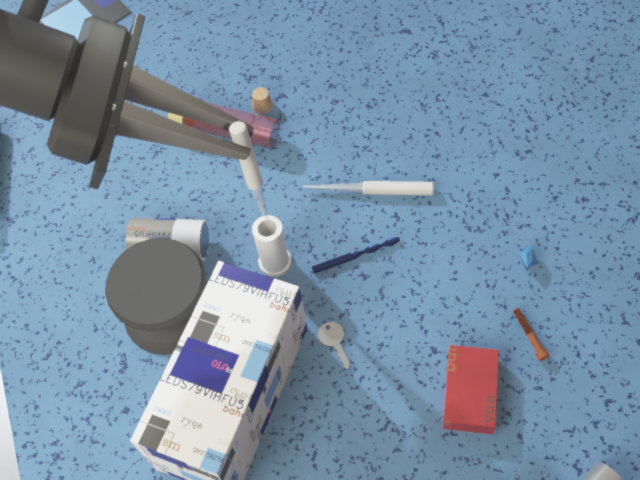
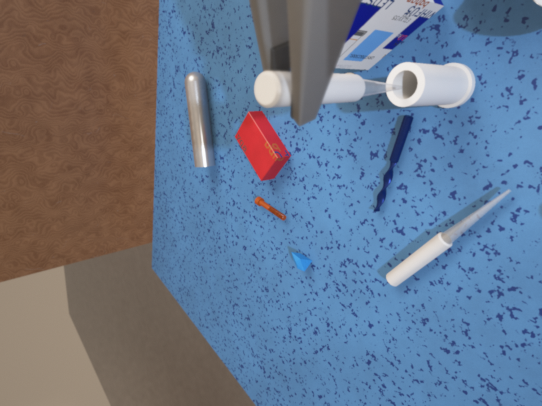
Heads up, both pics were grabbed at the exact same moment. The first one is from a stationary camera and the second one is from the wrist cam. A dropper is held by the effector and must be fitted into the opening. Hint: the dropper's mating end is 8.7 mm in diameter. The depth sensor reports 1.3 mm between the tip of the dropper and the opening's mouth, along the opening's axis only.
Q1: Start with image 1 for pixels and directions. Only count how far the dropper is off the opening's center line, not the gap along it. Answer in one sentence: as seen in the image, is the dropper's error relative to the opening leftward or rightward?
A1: Its error is rightward.

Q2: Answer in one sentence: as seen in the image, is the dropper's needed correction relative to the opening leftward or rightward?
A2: Its needed correction is leftward.
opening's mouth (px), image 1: (267, 228)
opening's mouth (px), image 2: (404, 84)
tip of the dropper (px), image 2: (400, 87)

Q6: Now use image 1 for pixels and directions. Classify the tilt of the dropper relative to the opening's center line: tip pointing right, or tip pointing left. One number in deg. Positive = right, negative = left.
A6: 3

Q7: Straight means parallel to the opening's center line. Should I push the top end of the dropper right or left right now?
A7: Right
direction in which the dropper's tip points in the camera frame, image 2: [0.65, -0.23, 0.72]
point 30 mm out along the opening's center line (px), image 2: (371, 84)

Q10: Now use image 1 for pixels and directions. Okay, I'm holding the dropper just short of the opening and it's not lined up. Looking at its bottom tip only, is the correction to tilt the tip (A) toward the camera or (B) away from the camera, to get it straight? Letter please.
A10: B
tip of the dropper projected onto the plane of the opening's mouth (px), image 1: (269, 228)
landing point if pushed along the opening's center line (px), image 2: (402, 87)
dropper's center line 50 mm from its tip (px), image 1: (255, 185)
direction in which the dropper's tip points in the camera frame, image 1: [0.14, 0.59, 0.79]
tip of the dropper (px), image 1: (269, 227)
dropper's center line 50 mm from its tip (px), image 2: (355, 88)

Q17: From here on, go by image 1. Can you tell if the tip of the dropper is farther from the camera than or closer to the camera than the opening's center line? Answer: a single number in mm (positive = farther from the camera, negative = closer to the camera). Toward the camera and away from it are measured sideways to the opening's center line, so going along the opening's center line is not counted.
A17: -0.8

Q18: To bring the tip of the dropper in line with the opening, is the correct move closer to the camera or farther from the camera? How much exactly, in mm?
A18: farther, 0.8 mm
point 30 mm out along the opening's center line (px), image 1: (262, 207)

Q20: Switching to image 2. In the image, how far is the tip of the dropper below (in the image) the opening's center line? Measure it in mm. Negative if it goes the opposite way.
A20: 1.3

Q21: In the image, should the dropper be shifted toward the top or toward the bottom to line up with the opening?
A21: Toward the top
